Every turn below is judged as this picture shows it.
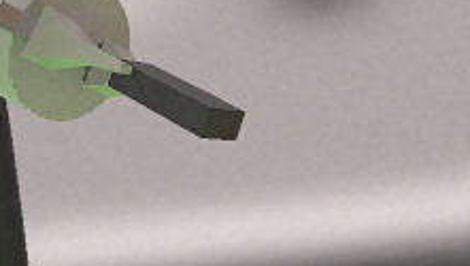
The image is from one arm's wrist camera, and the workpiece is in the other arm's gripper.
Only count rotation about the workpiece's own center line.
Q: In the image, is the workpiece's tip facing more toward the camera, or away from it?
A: Toward
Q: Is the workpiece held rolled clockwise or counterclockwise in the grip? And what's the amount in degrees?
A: Counterclockwise, 15°
